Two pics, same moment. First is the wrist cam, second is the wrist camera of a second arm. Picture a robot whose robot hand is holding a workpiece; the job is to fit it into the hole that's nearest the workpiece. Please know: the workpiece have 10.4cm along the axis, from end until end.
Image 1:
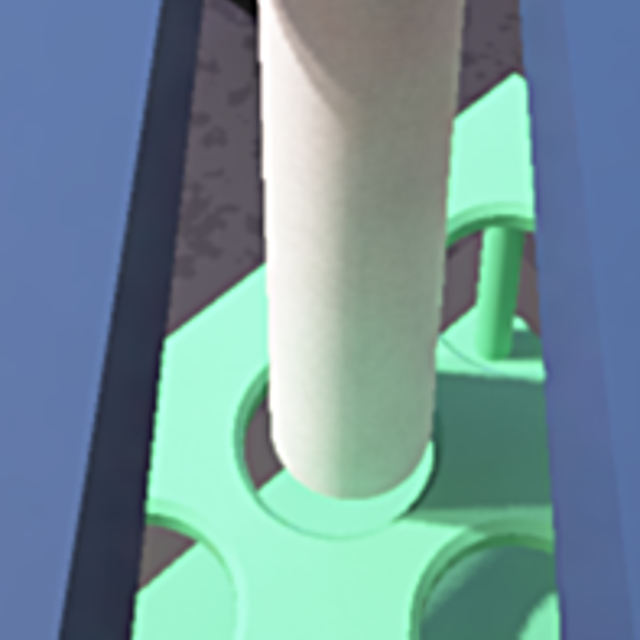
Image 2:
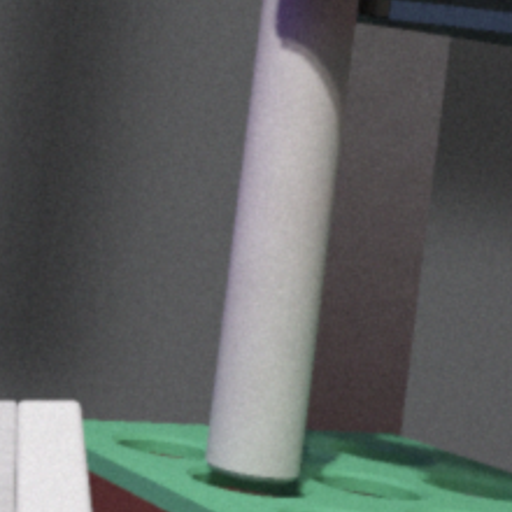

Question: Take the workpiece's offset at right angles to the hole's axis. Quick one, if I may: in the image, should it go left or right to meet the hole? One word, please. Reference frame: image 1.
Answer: left

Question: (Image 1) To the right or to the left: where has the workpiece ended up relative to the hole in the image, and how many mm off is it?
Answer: To the right, 1.4 mm
